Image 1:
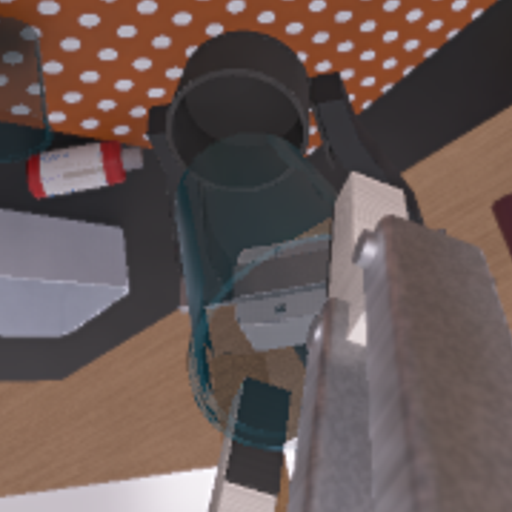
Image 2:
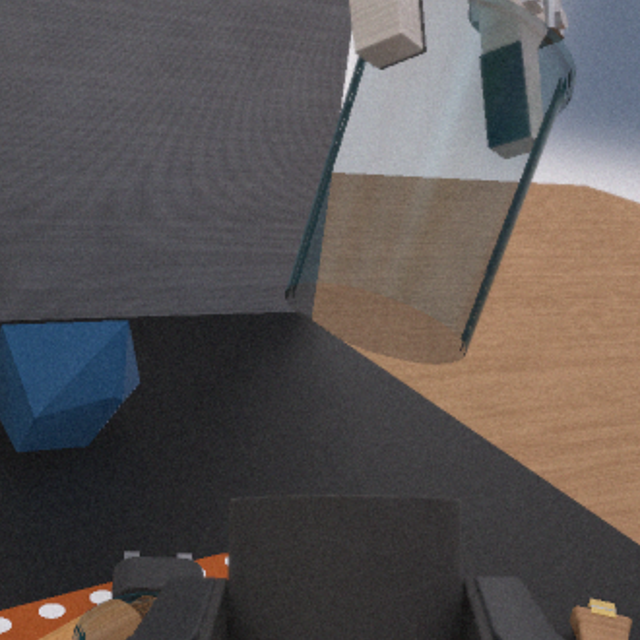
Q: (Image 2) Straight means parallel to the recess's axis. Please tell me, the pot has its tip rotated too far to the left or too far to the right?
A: Too far to the left.

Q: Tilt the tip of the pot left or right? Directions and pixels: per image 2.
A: Right

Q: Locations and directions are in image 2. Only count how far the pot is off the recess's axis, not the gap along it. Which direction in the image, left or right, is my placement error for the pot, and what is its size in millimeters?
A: Right, 5.7 mm

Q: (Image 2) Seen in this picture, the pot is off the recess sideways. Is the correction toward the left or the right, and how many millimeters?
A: Toward the left, 5.7 mm

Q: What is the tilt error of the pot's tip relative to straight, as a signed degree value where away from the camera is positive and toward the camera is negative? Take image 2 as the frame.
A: -6°

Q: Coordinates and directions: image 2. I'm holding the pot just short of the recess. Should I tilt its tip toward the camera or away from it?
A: Away from the camera.
